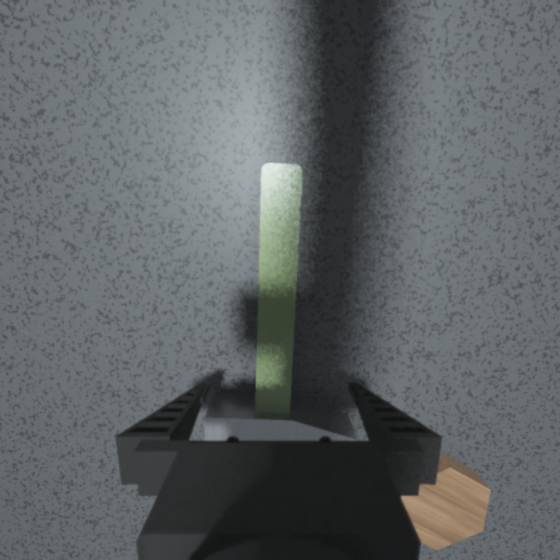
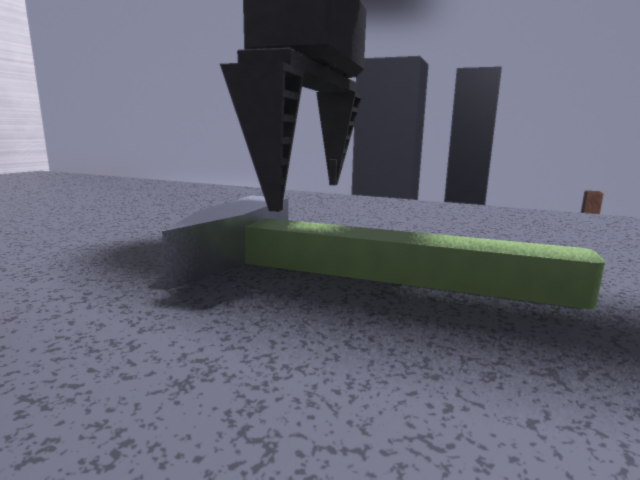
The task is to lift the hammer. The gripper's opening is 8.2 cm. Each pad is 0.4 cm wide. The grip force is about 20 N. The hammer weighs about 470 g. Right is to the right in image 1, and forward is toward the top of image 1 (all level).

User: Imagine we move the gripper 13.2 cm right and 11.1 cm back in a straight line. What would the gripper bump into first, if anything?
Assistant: Nothing
